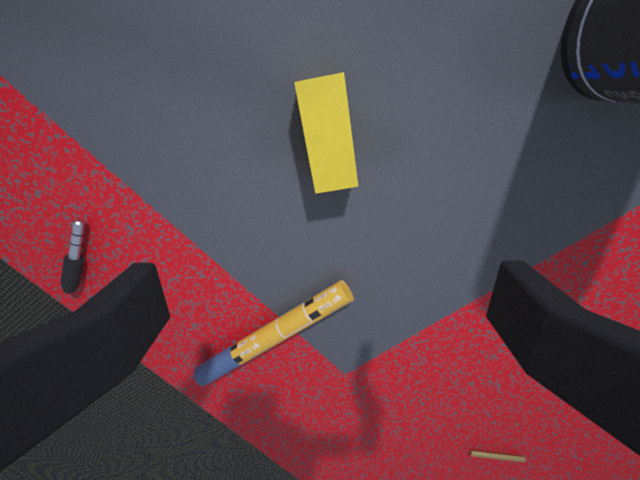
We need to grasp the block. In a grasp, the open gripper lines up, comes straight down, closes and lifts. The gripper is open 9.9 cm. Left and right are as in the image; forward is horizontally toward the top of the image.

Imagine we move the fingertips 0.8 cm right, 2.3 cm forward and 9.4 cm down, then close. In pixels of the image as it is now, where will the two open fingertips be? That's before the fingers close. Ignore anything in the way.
(248, 154) and (433, 152)

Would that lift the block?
Yes.
